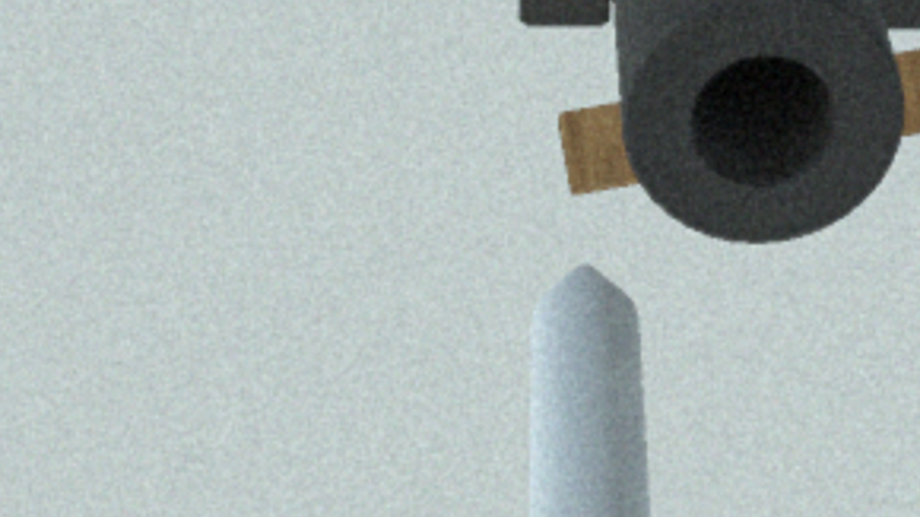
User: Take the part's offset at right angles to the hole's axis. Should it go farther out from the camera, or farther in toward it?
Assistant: Farther in toward the camera, 11.8 mm.
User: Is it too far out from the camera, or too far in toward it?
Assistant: Too far out from the camera, 11.8 mm.
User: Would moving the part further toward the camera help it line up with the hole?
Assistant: Yes
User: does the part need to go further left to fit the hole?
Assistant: no
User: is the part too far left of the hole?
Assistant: yes
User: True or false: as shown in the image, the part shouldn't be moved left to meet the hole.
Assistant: True
